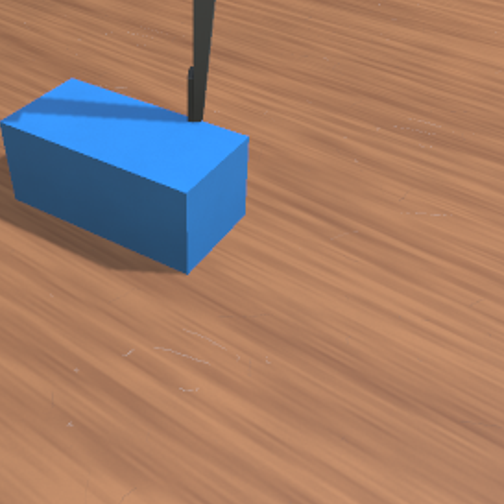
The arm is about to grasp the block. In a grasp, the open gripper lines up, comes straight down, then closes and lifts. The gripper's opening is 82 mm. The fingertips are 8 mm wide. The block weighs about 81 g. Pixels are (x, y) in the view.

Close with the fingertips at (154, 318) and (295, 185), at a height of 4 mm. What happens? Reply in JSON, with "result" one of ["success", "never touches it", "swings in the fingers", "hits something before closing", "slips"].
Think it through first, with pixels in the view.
Way in: clear.
Between the pads: nothing. They close 2 mm to the side of it.
Answer: {"result": "never touches it"}
